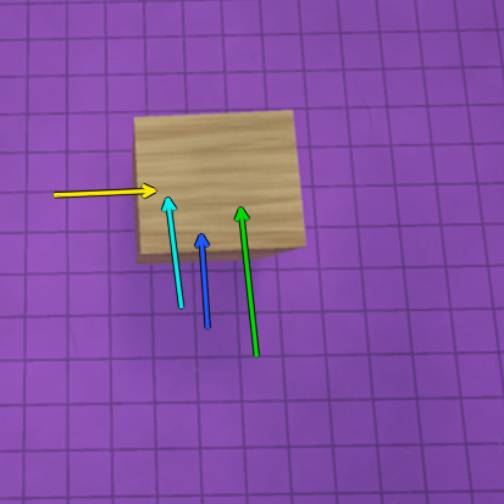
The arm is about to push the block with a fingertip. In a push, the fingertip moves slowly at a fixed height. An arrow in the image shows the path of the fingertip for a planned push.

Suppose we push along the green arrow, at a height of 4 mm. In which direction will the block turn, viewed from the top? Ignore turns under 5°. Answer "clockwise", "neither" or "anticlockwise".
anticlockwise
